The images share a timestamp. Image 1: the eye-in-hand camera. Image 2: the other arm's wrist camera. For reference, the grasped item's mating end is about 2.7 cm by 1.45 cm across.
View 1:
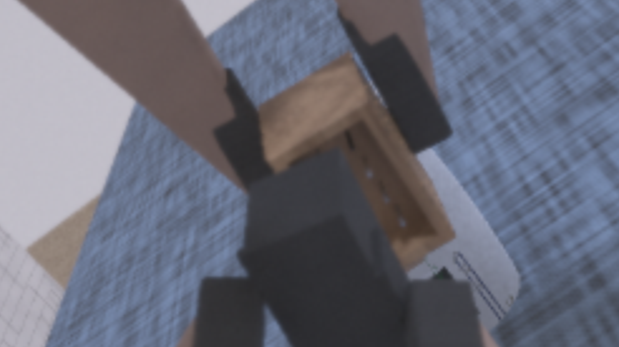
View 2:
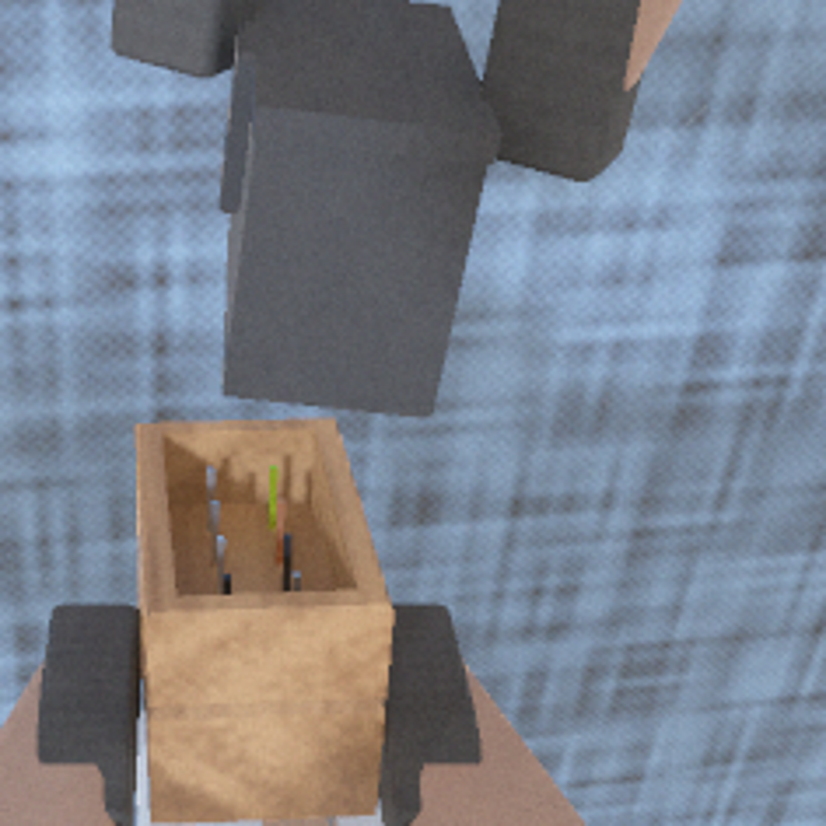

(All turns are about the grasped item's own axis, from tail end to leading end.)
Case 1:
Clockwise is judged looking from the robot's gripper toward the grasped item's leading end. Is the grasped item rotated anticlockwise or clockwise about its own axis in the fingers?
Anticlockwise
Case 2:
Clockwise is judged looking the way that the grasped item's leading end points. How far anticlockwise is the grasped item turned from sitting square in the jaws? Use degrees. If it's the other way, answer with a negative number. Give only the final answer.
27.0
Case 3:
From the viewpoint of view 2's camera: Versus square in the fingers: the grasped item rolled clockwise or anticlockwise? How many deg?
27.0° anticlockwise
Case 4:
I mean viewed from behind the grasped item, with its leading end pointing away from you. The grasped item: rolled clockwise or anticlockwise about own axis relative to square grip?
Anticlockwise
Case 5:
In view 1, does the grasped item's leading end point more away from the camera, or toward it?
Away
